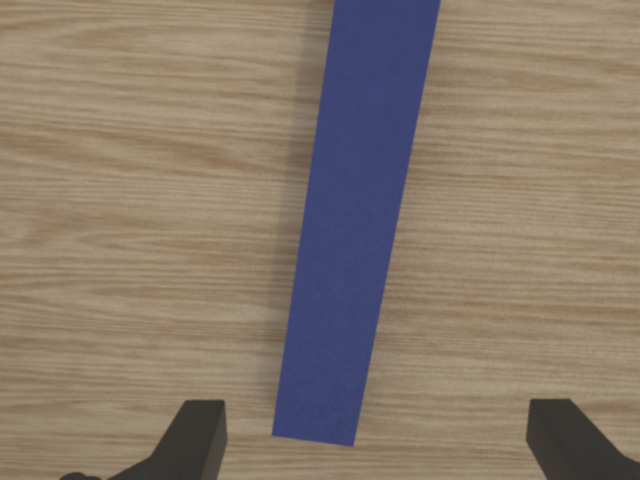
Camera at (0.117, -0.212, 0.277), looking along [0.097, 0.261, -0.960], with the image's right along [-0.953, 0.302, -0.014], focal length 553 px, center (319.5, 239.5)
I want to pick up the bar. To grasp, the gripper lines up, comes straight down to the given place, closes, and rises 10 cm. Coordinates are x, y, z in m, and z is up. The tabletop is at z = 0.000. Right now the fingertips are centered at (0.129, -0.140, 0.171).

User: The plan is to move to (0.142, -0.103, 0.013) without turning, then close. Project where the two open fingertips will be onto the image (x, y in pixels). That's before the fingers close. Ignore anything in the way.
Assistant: (281, 306) and (409, 305)

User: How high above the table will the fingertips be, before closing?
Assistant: 0.013 m

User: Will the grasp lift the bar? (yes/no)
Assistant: yes

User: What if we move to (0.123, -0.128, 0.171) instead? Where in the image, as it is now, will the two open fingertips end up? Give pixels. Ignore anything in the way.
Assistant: (270, 462) and (565, 461)

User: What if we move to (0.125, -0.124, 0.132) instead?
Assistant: (282, 384) and (506, 383)

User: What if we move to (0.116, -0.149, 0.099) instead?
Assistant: (291, 265) and (486, 263)
